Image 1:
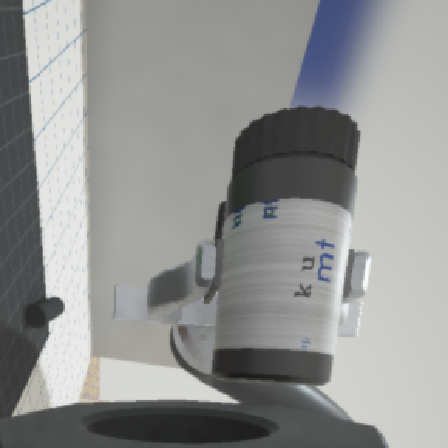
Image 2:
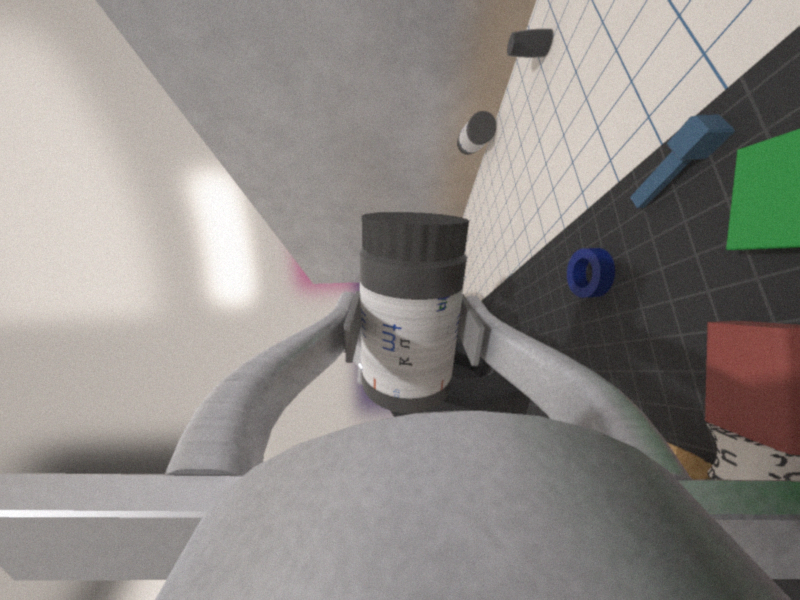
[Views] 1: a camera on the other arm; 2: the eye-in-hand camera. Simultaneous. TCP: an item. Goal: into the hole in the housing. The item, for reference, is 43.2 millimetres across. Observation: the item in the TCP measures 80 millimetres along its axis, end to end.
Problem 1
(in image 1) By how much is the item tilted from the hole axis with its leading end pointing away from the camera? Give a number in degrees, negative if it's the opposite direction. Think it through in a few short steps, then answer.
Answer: Leading end at (268,382)
50 mm back along its center line: (284,239)
If it were straight, that would be at (281,234)
The difference has a component of 4.1 px farther from the camera
At about 0.76 px/mm, that's 4.1 / 0.76 = 5.4 mm
Its back end leans asin(5.4 / 50) = 6° that way, so its leading end points closer to the camera
=> -6

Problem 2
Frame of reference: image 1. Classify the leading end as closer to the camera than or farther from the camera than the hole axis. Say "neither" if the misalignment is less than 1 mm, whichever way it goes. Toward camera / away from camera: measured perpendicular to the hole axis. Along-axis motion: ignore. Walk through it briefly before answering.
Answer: Image 1: leading end at (268,382), hole at (177,421)
Image 2: leading end at (405,383), hole at (454,355)
Let g be the gap along the axis, d the offset away from image 1's camera, and s the offset to the right in image 1
s ≈ 27.5 mm
In image 1 it looks 15.4 mm out along the axis: 0.98 g + 0.17 d - 0.02 s = 15.4
In image 2 it looks -18.3 mm out along the axis: 0.89 g - 0.45 d - 0.05 s = -18.3
Solving: g = 7.3 mm, d = 52.0 mm
=> farther

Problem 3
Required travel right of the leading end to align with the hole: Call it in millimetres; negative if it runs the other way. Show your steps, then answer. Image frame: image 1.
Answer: Leading end at (268,382), hole at (177,421)
Gap along the axis ≈ 7.1 mm
Pushed straight in, it lands at (266,401)
Its miss has a component of 85.1 px right
Scale that way ≈ 3.1 px/mm
Offset = 85.1 / 3.1 = 27.5 mm
=> -27.5

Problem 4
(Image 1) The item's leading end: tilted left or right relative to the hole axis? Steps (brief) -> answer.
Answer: Leading end at (268,382)
50 mm back along its center line: (284,239)
If it were straight, that would be at (281,234)
The difference has a component of 4.8 px right
At about 2.97 px/mm, that's 4.8 / 2.97 = 1.6 mm
Its back end leans asin(1.6 / 50) = 2° that way, so its leading end points left
=> left
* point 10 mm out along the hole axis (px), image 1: (178,384)
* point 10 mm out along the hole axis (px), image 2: (457,341)
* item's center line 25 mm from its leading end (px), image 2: (408,339)
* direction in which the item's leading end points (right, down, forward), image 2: [-0.04, 0.92, 0.39]
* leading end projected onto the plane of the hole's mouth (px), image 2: (404,395)

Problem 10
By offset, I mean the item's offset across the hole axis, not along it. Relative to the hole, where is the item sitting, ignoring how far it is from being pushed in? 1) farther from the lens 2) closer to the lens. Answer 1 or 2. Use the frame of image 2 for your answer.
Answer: 2
